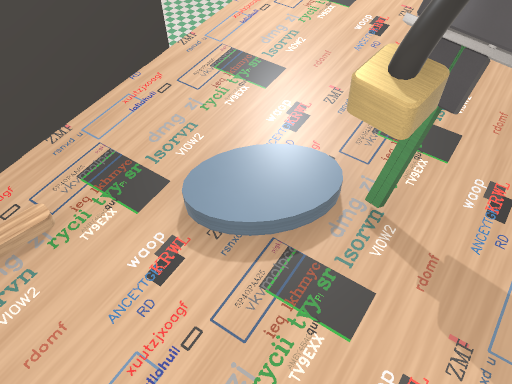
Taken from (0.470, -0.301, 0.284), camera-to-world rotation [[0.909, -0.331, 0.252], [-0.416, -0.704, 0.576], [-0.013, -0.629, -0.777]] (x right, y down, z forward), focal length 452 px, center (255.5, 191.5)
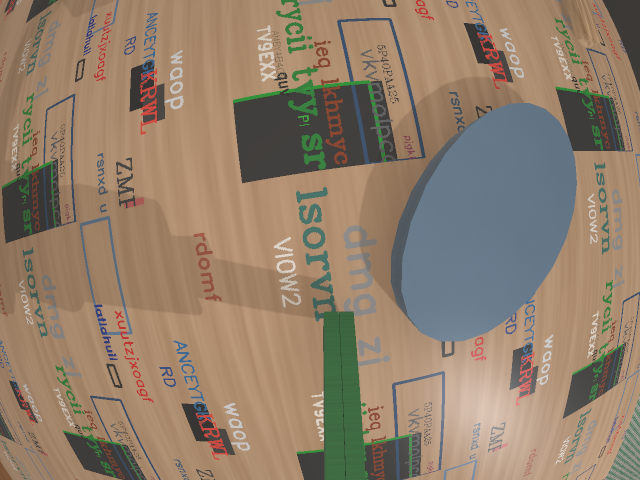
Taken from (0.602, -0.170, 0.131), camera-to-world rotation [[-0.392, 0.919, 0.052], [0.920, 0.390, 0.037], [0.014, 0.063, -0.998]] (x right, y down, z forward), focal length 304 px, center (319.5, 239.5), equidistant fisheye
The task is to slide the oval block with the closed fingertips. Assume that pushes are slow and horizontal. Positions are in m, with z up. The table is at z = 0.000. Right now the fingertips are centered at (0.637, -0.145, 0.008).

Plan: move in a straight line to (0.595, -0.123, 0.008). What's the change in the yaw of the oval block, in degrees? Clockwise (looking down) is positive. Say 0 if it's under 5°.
0
